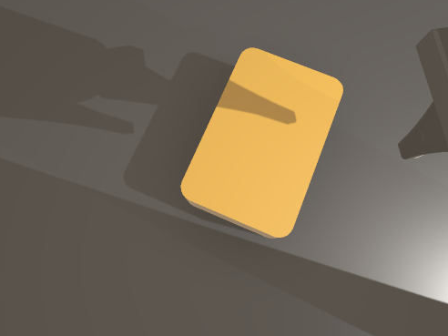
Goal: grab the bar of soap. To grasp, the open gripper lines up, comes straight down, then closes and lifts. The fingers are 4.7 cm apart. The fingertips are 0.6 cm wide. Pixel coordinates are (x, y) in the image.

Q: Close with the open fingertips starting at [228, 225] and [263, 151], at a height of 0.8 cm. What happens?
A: A finger hits the bar of soap on the way in.
